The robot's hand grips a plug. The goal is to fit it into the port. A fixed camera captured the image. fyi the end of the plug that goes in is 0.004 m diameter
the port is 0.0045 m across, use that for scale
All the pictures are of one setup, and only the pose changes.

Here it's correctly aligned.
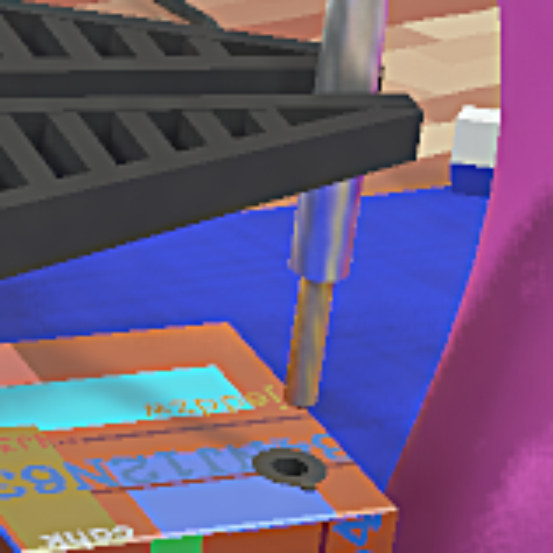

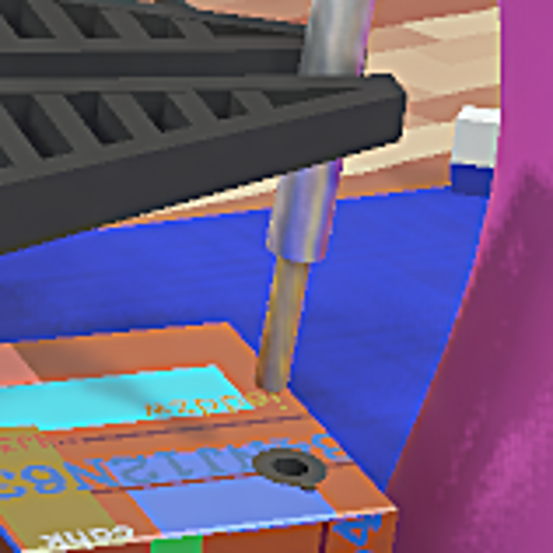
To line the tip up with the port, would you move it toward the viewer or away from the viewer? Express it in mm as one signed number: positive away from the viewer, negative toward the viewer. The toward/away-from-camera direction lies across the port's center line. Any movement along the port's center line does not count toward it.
-1
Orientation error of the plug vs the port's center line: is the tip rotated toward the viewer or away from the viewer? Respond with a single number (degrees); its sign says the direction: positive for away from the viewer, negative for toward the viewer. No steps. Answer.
-4
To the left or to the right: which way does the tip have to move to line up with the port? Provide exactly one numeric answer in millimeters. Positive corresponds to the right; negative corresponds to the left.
4

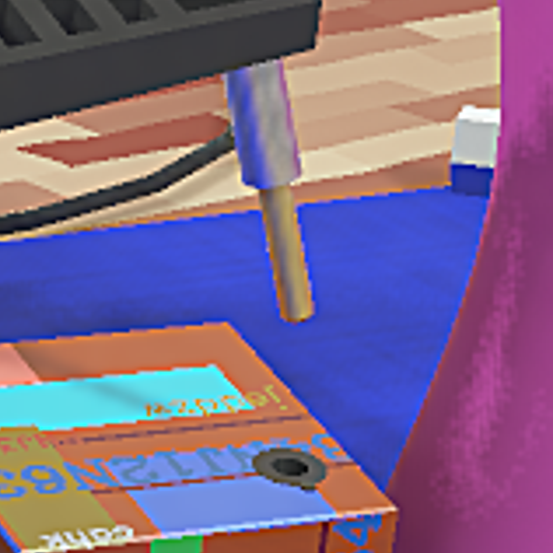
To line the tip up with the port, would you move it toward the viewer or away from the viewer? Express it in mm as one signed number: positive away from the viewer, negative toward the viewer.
-1
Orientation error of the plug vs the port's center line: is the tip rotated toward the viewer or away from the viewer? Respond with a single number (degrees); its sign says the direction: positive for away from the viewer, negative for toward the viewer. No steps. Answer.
-3
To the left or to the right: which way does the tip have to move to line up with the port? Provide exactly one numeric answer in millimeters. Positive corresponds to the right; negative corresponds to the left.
2

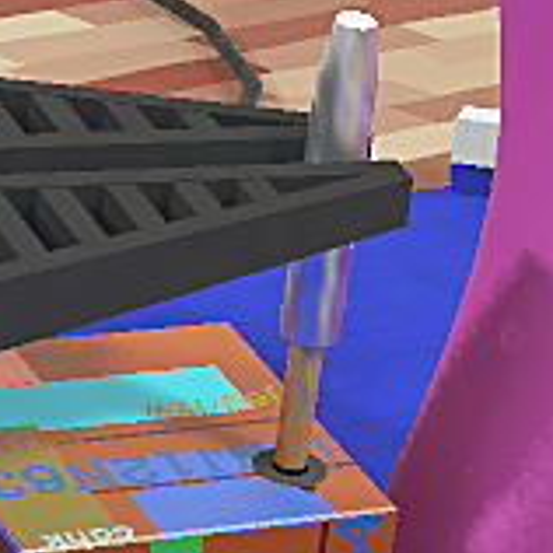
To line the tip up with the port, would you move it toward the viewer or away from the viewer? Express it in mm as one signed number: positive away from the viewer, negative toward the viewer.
0
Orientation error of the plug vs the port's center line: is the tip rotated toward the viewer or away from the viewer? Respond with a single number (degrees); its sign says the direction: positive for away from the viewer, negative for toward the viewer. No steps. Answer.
0
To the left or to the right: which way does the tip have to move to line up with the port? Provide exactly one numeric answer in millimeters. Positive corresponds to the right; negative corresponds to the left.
0

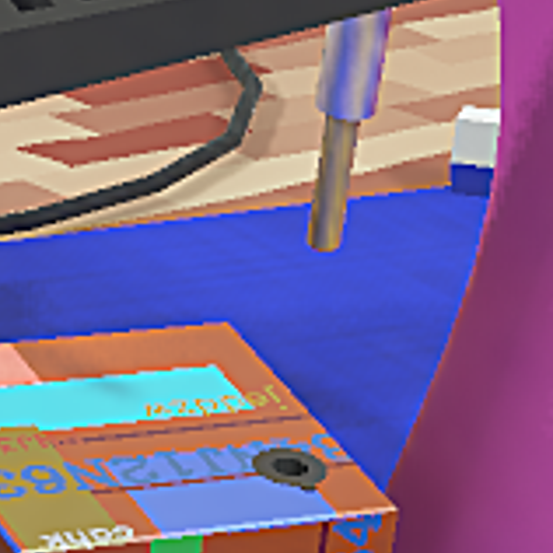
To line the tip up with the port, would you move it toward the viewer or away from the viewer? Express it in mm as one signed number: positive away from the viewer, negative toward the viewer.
0
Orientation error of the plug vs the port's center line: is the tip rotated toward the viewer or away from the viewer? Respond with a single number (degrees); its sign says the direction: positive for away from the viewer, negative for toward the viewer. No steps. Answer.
0
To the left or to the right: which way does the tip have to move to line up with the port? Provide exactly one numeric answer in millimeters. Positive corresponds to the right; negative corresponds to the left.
0

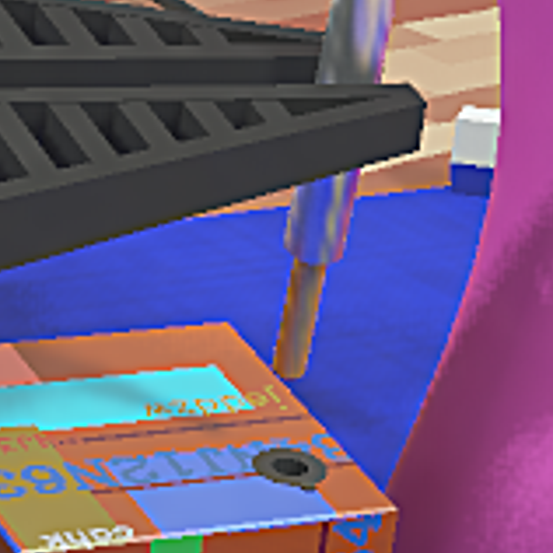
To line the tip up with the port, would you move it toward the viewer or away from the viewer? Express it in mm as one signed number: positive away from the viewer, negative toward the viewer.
-3
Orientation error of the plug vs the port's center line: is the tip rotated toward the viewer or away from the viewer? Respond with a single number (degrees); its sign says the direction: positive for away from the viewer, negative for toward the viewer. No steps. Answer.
7
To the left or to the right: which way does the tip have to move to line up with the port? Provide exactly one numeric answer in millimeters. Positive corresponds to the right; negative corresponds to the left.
2

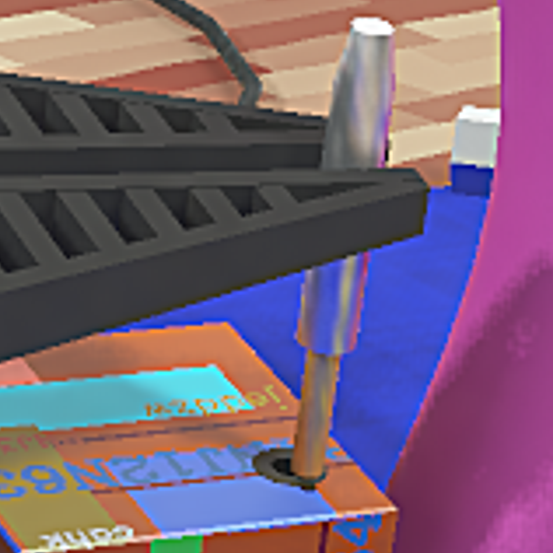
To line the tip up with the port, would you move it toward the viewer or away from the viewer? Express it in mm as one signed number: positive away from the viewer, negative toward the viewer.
1
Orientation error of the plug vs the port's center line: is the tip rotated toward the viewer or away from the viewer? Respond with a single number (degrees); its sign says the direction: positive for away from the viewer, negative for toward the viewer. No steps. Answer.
0
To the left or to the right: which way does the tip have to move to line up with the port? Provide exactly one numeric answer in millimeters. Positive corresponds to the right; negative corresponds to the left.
-2

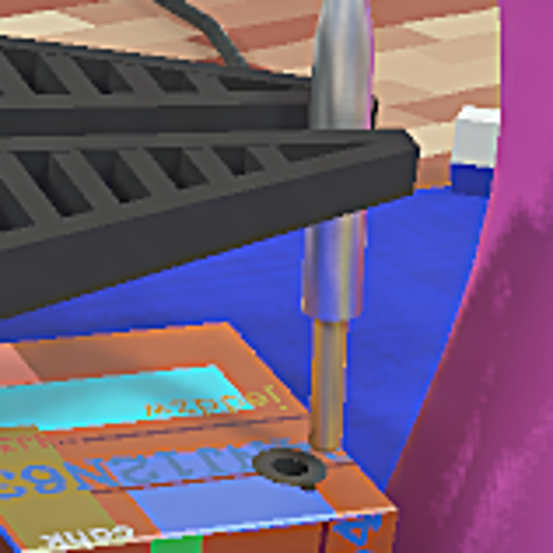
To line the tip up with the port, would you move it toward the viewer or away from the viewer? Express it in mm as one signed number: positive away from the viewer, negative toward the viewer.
-2
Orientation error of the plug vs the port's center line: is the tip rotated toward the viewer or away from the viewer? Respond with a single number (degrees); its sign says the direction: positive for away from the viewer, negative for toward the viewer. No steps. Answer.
-4
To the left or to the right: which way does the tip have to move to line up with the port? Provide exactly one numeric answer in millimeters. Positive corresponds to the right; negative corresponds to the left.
-4
